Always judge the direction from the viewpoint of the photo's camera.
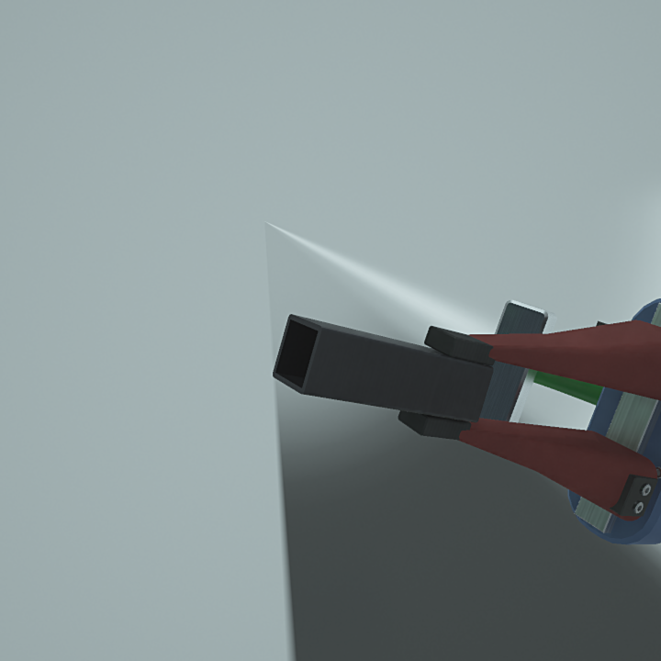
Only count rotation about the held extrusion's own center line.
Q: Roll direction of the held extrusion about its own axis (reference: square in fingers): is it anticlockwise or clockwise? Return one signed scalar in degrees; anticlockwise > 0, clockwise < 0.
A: +5

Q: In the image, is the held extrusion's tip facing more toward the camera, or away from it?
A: toward
